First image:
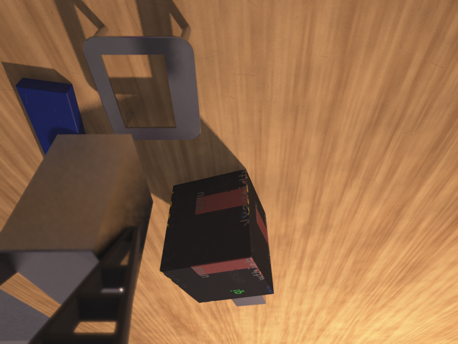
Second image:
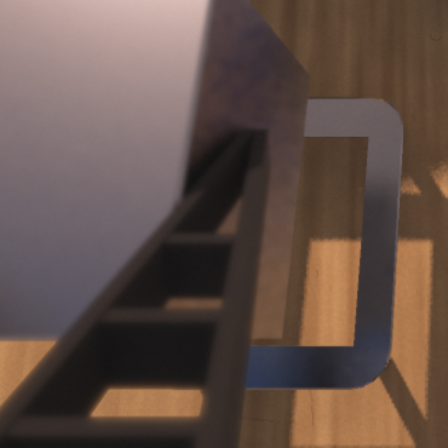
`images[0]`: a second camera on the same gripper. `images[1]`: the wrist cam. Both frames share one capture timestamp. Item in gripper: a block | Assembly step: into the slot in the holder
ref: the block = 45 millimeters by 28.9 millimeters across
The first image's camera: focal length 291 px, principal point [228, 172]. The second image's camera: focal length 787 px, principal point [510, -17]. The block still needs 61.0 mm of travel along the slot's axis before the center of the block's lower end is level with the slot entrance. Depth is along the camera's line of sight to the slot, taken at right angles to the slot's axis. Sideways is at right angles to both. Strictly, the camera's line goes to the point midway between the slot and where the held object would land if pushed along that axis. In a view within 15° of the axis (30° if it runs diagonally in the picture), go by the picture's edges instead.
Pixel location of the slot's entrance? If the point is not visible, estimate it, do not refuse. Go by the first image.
[142, 95]

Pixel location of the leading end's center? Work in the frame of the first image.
[111, 171]

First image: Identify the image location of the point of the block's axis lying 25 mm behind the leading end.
[95, 218]

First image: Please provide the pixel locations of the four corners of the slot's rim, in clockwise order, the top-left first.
[100, 54], [163, 54], [176, 128], [125, 128]

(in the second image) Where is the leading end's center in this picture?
[216, 199]

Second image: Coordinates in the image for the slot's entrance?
[293, 236]

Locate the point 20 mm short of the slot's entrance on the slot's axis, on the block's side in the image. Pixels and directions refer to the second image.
[271, 226]

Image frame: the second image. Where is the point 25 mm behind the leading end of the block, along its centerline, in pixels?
[157, 172]

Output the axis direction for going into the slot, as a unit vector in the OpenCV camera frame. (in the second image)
[0.00, 0.40, 0.92]

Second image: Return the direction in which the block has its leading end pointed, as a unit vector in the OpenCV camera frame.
[0.01, 0.41, 0.91]

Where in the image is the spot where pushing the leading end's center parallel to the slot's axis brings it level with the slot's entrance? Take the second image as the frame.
[301, 236]

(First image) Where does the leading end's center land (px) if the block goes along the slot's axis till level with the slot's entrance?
[139, 95]

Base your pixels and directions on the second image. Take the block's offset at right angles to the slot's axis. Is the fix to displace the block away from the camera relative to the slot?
Yes

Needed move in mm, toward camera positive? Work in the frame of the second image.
-1.7 mm

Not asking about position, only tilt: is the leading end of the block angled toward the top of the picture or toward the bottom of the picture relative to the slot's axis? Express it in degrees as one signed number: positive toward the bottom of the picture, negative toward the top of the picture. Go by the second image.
0.1

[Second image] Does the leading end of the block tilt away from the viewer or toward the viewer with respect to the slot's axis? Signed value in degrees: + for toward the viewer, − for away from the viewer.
0.4
